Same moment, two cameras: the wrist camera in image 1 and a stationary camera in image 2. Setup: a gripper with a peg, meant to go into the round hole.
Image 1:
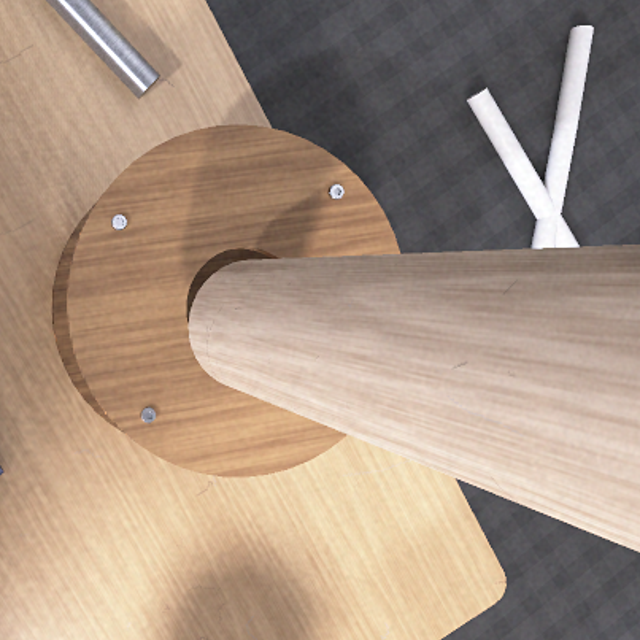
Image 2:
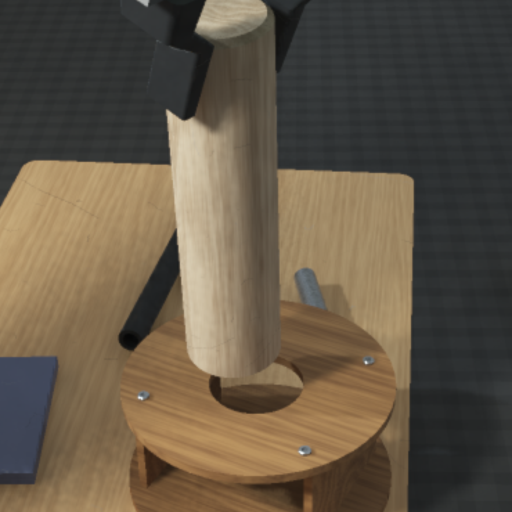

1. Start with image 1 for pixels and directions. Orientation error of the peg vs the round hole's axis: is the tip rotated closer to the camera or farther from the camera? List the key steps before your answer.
If it were straight, the peg would be seen about 21° from end-on
It's seen about 25° from end-on
Its rear end leans 25 - 21 = 4° farther from the camera, so its tip points closer to the camera
Answer: Closer
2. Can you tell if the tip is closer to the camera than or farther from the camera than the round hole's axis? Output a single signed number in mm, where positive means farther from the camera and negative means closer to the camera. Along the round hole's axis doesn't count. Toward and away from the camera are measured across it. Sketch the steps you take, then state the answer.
Image 1: tip at (246,324), round hole at (245,308)
Image 2: tip at (234,348), round hole at (256,382)
Let g be the gap along the axis, d the offset away from image 1's camera, and s the offset downward in image 1
s ≈ 4.2 mm
In image 1 it looks 0.0 mm out along the axis: 0.36 g + 0.93 d - 0.03 s = 0.0
In image 2 it looks 11.6 mm out along the axis: 0.77 g - 0.35 d - 0.53 s = 11.6
Solving: g = 15.3 mm, d = -5.8 mm
Answer: -5.8
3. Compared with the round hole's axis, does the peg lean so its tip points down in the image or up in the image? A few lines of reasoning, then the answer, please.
Tip at (246,324)
50 mm back along its center line: (366,345)
If it were straight, that would be at (353,320)
The difference has a component of 26.0 px down in the image
At about 5.64 px/mm, that's 26.0 / 5.64 = 4.6 mm
Its rear end leans asin(4.6 / 50) = 5° that way, so its tip points up in the image
Answer: Up
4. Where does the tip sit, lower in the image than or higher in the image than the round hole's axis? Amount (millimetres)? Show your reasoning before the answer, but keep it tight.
Tip at (246,324), round hole at (245,308)
Gap along the axis ≈ 15.3 mm
Pushed straight in, it lands at (225,325)
Its miss has a component of 15.7 px down in the image
Scale that way ≈ 3.7 px/mm
Offset = 15.7 / 3.7 = 4.2 mm
Answer: 4.2 mm lower
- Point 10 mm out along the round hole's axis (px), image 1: (259,306)
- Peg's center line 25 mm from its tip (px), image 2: (231,293)
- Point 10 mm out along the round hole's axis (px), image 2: (255,359)
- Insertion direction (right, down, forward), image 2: [0.04, 0.83, 0.55]
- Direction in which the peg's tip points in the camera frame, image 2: [0.05, 0.77, 0.63]
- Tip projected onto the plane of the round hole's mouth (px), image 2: (235,383)
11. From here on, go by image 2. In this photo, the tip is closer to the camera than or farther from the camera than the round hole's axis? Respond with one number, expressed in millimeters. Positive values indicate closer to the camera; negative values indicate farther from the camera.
0.3
